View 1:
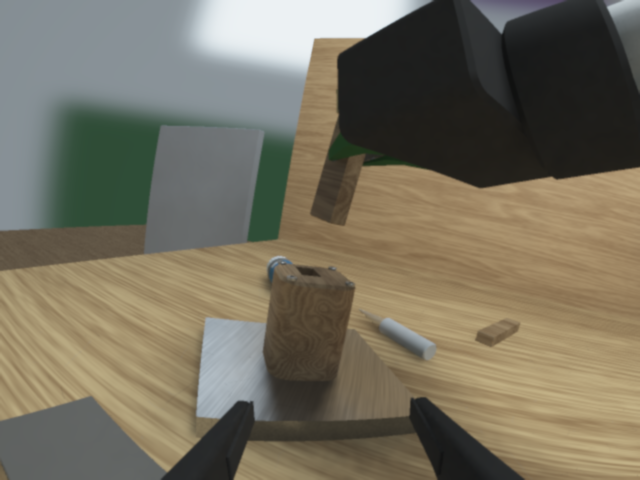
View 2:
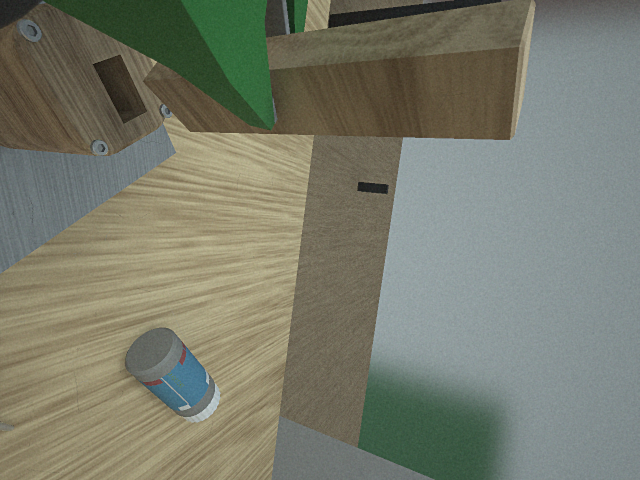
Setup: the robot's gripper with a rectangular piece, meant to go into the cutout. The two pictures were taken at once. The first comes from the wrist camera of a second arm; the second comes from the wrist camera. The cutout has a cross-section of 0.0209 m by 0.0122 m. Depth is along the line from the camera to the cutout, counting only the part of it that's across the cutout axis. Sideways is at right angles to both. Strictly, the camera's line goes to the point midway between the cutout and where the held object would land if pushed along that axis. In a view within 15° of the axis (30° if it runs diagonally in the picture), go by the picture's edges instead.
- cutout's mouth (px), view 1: (307, 271)
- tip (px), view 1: (326, 220)
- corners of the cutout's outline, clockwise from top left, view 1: (295, 266), (313, 268), (321, 277), (301, 275)
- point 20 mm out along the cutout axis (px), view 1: (313, 239)
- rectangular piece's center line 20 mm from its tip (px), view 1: (335, 189)
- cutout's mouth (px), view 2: (122, 89)
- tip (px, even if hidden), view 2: (176, 94)
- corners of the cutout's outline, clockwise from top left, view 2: (92, 64), (120, 54), (147, 111), (123, 123)
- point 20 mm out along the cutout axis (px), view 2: (161, 88)
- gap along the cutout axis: 32.9 mm
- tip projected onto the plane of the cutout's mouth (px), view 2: (108, 96)
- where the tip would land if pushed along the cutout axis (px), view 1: (317, 272)
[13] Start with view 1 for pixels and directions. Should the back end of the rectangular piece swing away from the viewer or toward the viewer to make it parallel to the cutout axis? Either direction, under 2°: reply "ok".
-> ok
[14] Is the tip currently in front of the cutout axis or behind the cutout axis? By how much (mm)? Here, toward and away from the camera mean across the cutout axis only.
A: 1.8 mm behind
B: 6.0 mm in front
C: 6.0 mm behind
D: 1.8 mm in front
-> A
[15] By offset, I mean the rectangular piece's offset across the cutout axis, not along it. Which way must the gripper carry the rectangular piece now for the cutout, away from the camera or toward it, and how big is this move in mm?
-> Toward the camera, 1.8 mm.
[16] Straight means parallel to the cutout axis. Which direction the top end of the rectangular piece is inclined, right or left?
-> It is inclined to the right.
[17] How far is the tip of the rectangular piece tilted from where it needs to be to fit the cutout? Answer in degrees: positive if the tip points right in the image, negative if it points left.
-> -6°
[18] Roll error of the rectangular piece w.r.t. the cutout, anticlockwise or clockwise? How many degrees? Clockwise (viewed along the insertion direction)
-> 23° anticlockwise
